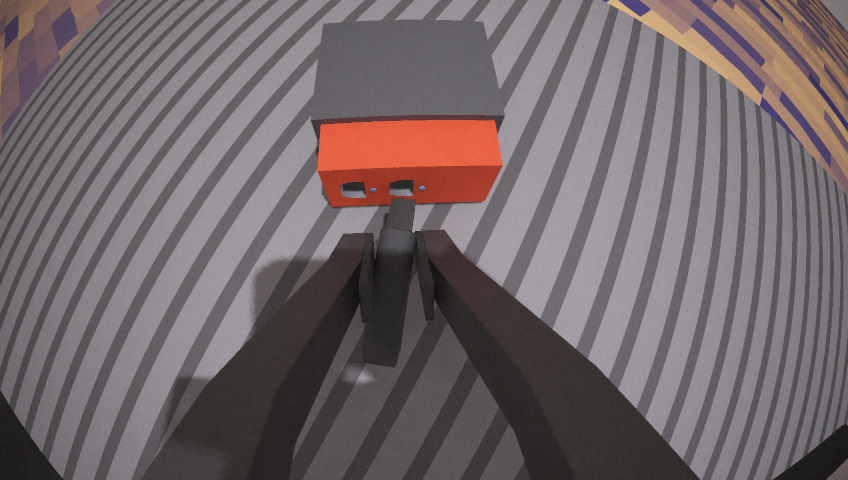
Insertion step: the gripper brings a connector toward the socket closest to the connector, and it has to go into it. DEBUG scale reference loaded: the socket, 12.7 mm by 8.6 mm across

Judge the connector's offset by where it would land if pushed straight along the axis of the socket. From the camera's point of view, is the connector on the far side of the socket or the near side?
The near side
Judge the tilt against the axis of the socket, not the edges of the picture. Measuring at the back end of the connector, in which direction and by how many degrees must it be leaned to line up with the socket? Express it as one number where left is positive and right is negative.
-11°
